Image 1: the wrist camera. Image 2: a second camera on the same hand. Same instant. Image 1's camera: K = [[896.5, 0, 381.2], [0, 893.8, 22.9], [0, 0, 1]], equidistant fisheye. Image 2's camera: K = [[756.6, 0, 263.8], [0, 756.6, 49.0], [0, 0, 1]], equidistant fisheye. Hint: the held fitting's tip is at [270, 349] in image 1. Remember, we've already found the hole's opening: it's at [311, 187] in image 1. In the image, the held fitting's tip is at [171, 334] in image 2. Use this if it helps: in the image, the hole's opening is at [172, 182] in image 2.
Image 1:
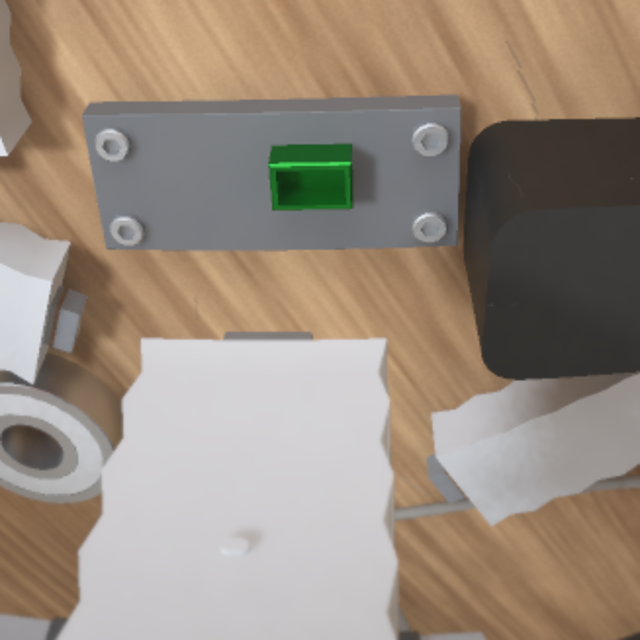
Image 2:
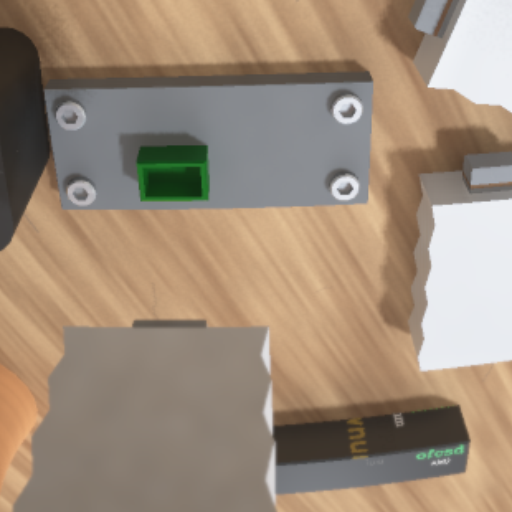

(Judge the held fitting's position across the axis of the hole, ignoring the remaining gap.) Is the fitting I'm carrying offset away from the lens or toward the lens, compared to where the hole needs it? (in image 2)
It's offset away from the lens.
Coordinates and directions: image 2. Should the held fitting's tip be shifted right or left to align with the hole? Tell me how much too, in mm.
4 mm left
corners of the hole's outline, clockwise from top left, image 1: [275, 170], [344, 169], [346, 204], [278, 205]
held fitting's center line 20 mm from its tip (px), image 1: [258, 461]
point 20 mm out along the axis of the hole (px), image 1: [305, 252]
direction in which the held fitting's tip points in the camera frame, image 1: [-0.03, -0.34, 0.94]
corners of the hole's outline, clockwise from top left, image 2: [142, 167], [200, 166], [202, 196], [145, 197]
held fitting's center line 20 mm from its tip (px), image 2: [161, 429]
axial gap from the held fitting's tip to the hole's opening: 45 mm
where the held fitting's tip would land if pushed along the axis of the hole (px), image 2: [188, 189]
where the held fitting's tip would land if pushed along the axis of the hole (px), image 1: [291, 179]
